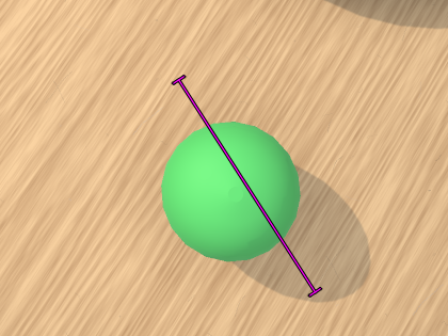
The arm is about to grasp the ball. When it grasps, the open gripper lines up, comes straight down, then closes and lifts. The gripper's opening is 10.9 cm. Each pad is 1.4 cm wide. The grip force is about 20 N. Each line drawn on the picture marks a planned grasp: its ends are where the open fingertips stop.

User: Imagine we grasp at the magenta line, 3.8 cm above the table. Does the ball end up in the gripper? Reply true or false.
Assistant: true
